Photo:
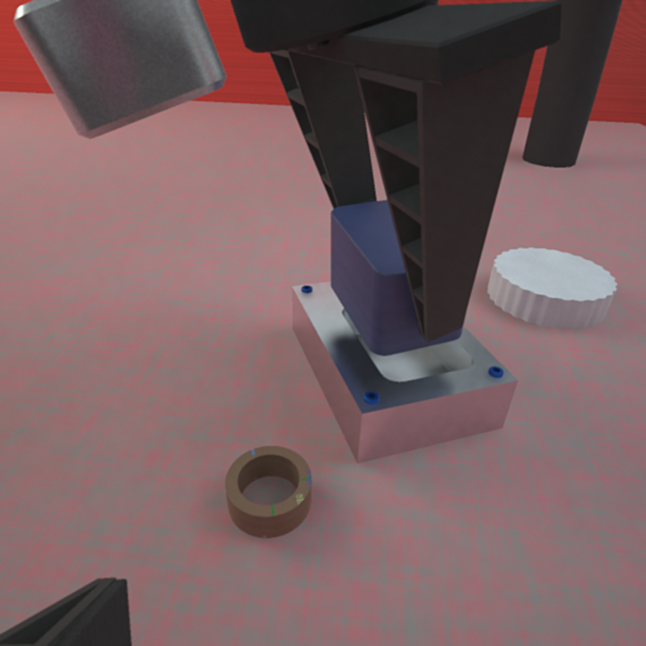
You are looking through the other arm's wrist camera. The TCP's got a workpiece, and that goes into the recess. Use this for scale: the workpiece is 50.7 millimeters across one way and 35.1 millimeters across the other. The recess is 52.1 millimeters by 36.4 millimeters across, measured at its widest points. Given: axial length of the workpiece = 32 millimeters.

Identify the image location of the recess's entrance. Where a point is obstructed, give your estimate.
[403, 334]
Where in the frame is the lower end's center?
[391, 307]
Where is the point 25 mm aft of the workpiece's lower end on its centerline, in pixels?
[397, 249]
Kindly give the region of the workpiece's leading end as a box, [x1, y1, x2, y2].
[328, 267, 465, 358]
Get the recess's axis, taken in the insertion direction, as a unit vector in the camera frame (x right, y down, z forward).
[-0.03, 0.84, 0.55]
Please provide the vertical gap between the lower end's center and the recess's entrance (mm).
12.1 mm
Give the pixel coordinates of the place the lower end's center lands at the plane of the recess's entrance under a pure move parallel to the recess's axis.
[388, 333]
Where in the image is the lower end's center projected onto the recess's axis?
[406, 308]
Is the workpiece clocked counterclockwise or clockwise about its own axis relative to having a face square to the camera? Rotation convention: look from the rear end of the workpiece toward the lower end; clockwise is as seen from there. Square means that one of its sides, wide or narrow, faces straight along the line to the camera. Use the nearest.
Counterclockwise
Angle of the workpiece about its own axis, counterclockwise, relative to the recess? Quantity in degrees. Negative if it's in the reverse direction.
0
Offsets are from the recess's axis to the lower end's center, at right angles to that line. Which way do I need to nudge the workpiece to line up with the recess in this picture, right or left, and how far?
Right, 5.8 mm
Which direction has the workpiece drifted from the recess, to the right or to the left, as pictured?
It has drifted to the left.
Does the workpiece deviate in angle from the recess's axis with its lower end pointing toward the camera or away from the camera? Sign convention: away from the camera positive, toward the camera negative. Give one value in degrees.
+5
